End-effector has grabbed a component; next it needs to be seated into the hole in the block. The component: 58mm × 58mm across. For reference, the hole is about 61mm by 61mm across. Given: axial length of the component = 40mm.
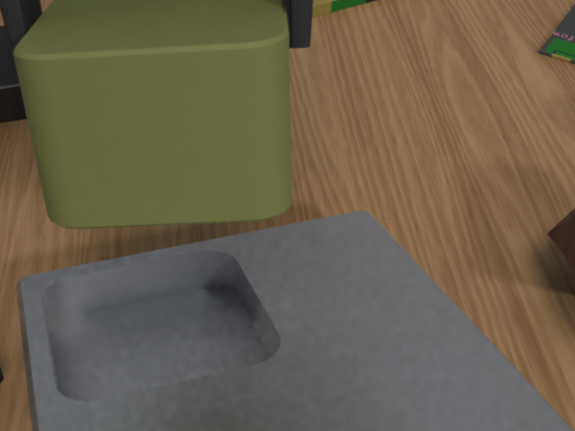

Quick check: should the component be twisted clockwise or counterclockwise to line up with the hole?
counterclockwise
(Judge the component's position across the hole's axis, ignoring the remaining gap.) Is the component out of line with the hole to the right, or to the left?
right
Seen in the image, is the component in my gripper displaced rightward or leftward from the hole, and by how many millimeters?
Rightward, 10.5 mm
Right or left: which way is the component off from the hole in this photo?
It's off to the right.
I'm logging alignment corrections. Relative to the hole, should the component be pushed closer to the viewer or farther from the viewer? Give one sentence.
It should be pushed closer to the viewer.
